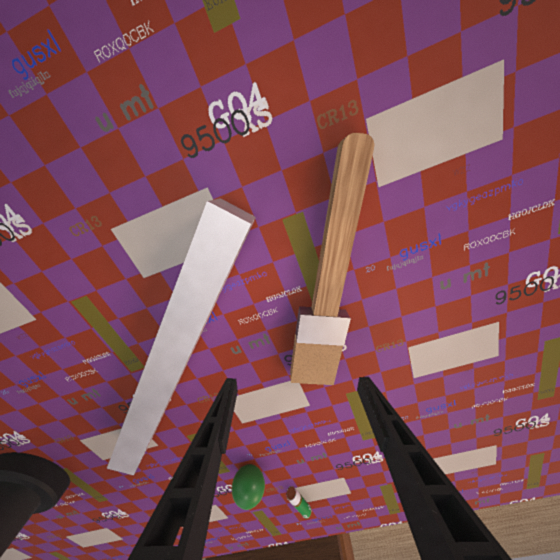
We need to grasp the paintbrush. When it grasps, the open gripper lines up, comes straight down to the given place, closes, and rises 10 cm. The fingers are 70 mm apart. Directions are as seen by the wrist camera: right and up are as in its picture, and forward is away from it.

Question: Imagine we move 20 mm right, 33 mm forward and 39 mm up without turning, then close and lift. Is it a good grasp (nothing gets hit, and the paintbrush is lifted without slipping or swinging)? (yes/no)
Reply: no

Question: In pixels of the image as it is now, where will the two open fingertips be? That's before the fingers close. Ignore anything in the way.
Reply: [273, 310] and [369, 309]

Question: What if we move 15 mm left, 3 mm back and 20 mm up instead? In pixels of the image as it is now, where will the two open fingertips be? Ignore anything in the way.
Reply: [209, 352] and [333, 351]

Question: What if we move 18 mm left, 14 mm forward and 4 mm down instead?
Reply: [214, 380] and [322, 379]

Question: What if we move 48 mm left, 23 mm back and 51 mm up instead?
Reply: [128, 299] and [274, 298]
